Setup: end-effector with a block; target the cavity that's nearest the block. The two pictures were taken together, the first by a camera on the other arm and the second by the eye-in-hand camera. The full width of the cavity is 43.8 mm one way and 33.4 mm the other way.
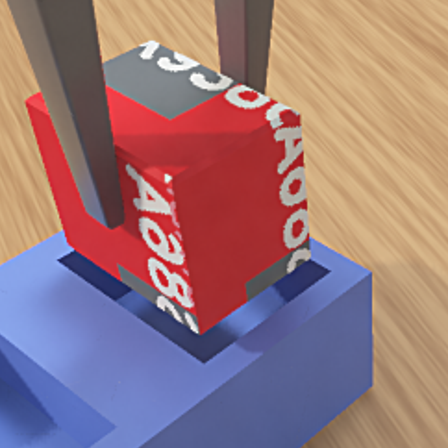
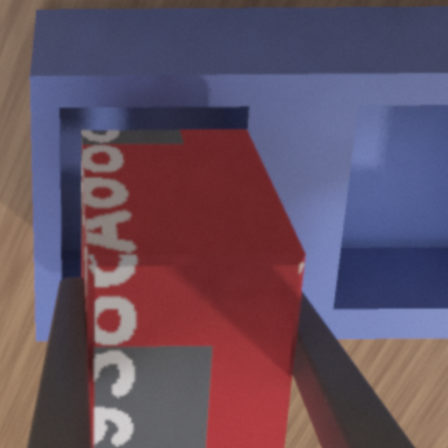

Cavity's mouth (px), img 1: (193,265)
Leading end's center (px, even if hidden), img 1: (189,254)
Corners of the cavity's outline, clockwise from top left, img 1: (56,260), (184,185), (331,271), (203,364)
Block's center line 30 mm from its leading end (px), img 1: (164,121)
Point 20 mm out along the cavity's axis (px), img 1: (178,183)
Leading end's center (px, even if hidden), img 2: (160,223)
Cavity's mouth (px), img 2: (150,213)
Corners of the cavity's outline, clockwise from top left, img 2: (59,107), (249,106), (233,310), (61,311)
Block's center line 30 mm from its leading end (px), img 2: (186,356)
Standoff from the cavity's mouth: 4.1 mm
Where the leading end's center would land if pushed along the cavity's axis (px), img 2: (157,209)
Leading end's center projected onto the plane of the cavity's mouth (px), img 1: (192,270)
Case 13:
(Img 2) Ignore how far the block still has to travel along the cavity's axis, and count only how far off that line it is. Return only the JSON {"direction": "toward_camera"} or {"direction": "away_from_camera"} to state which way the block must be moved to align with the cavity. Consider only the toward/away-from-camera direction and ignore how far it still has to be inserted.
{"direction": "away_from_camera"}
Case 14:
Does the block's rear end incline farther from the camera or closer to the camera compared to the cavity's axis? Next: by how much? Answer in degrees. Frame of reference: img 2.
Farther, 0.1 deg
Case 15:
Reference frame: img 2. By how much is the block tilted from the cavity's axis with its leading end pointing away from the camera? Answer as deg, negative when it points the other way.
-0.1
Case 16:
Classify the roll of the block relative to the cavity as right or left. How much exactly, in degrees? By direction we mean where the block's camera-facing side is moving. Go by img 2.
0.0 deg
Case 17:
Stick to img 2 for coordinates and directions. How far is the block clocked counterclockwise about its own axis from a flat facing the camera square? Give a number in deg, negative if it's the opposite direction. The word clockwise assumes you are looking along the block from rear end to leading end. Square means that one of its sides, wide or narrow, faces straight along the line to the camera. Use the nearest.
-11.5
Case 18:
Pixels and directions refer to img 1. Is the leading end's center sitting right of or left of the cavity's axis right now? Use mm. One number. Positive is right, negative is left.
-0.4
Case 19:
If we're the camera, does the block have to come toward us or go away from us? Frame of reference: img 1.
away from us
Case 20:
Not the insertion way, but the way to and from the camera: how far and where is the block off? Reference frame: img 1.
1.4 mm too close to the camera
